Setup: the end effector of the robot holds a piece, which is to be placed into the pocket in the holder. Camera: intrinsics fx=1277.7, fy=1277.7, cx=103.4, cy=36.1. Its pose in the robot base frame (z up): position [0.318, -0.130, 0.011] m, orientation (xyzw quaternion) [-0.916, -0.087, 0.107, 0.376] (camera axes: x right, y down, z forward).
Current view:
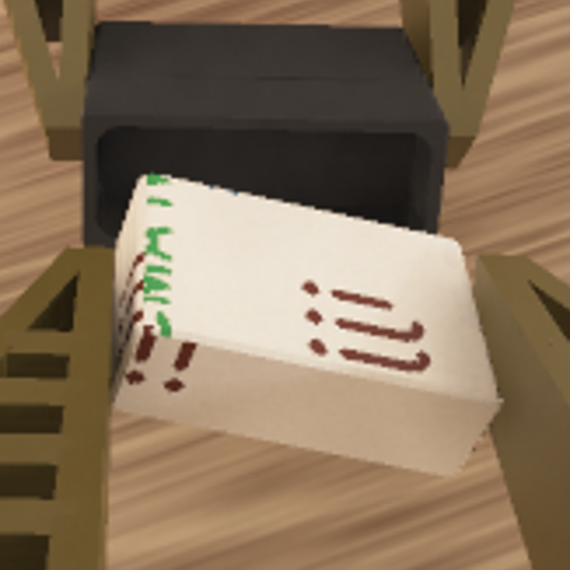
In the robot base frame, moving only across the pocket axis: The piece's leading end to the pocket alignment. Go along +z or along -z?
+z
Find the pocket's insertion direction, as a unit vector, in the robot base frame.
[-0.23, 0.89, -0.39]
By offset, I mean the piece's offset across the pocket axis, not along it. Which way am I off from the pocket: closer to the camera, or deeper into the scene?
Deeper into the scene.
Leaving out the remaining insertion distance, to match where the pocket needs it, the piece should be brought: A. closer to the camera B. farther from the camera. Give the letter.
A
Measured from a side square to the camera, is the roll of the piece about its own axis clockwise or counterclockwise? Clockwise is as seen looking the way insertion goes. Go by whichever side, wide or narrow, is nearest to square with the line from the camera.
clockwise
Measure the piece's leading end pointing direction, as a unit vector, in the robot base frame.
[-0.22, 0.96, -0.18]
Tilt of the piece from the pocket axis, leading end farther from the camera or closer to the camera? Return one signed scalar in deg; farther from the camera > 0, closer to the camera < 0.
-12
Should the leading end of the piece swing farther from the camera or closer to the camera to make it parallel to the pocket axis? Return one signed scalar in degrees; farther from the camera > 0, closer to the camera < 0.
12
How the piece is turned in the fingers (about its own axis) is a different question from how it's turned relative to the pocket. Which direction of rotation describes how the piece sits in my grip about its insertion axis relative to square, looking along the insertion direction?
Clockwise
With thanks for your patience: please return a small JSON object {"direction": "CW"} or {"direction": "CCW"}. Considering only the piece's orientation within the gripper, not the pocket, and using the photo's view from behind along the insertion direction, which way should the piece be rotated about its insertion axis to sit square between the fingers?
{"direction": "CCW"}
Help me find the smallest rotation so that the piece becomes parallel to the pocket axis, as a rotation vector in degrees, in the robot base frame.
[-12, -2, 1]
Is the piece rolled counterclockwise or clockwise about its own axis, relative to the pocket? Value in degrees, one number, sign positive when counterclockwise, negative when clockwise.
-14
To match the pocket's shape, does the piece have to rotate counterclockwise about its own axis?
yes
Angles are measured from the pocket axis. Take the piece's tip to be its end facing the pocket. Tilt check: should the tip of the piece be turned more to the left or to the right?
left
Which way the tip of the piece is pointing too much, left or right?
It points too much to the right.
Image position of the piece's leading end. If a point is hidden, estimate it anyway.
[286, 244]
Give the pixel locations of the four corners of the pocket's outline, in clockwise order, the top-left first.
[96, 125], [434, 133], [421, 247], [96, 238]
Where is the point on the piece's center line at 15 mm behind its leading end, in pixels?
[297, 344]
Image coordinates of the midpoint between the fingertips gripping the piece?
[291, 299]
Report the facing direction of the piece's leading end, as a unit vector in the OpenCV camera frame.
[0.05, -0.56, 0.83]
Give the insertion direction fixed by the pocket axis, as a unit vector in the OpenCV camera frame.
[0.05, -0.37, 0.93]
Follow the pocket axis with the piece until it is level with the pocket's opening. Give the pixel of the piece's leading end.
[278, 196]
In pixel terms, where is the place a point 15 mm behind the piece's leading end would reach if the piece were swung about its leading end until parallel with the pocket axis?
[299, 320]
